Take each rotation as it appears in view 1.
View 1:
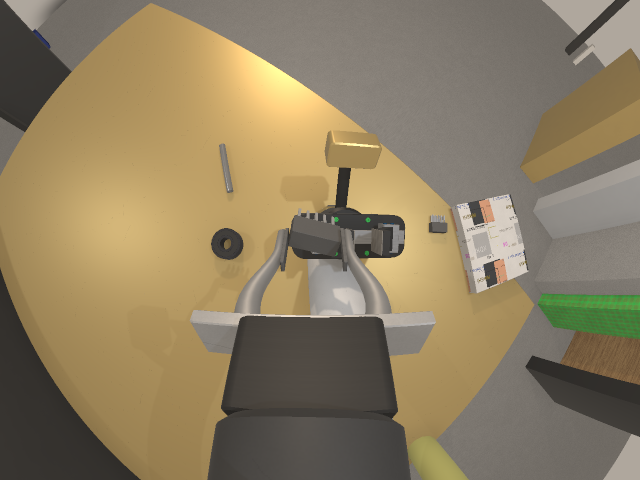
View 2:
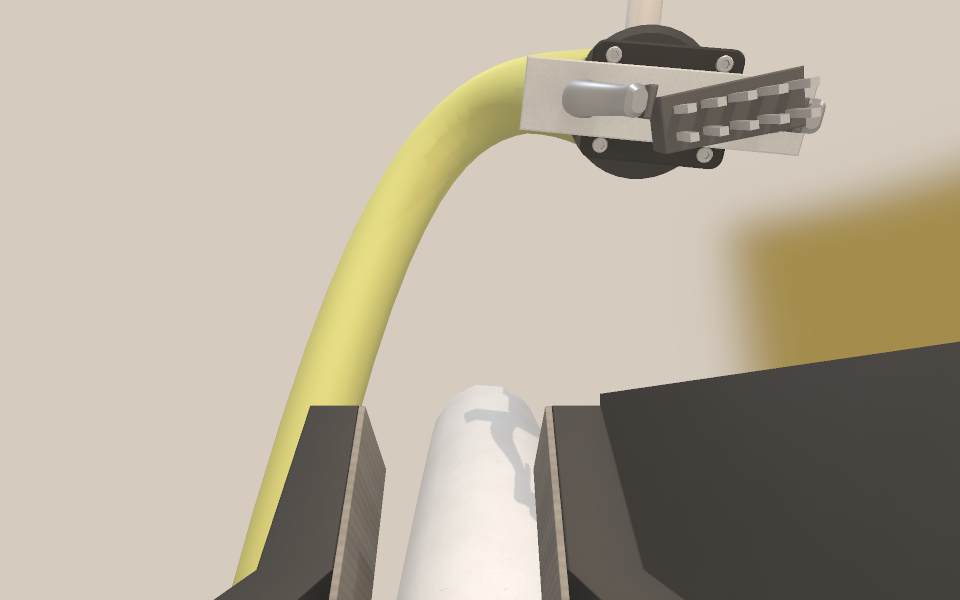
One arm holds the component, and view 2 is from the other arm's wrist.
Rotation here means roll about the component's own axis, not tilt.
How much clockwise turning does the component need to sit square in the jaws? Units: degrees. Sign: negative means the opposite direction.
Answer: -16.9
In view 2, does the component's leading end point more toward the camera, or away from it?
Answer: Toward
